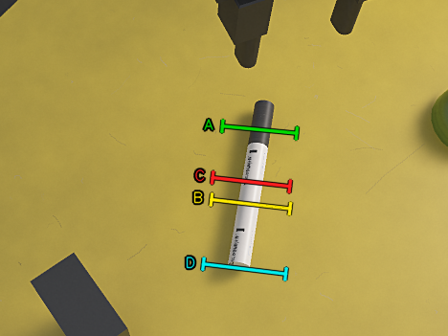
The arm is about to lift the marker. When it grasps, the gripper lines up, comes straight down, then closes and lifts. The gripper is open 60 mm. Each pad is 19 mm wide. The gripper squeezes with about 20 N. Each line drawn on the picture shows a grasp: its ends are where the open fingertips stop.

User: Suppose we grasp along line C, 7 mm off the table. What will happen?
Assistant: It's held firmly, and lifts cleanly.
